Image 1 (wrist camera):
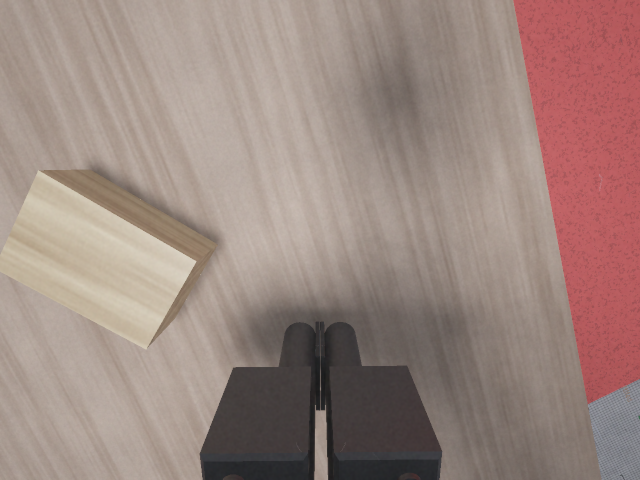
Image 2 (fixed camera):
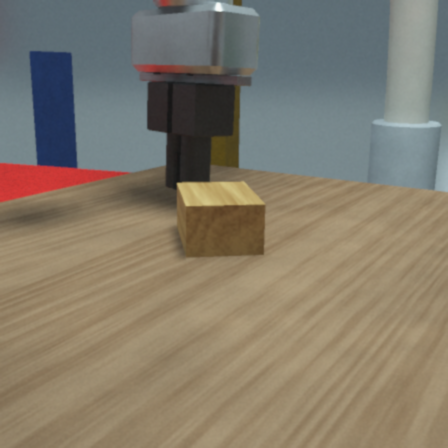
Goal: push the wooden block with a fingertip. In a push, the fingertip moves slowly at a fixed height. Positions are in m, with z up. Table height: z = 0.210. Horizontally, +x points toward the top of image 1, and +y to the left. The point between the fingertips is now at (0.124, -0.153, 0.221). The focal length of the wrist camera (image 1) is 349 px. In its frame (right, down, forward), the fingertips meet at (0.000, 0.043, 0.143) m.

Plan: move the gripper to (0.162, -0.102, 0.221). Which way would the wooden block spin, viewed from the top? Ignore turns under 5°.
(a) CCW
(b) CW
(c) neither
a

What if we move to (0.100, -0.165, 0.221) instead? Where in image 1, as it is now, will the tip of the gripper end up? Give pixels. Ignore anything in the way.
(348, 396)
